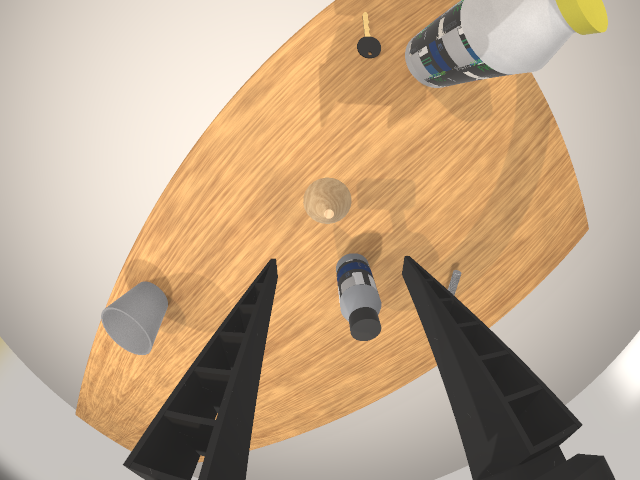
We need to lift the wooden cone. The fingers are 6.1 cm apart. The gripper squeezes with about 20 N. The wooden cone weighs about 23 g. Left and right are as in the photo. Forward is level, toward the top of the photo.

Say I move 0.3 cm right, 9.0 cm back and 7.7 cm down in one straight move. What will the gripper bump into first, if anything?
The bottle

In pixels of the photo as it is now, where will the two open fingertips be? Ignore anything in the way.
(299, 310) and (367, 308)

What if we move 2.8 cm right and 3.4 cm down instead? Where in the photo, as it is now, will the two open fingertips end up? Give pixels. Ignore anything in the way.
(331, 238) and (429, 236)

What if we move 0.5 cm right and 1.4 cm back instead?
(288, 291) and (407, 288)

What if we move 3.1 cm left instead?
(215, 266) and (339, 266)

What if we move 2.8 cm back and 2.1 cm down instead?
(285, 290) and (386, 288)
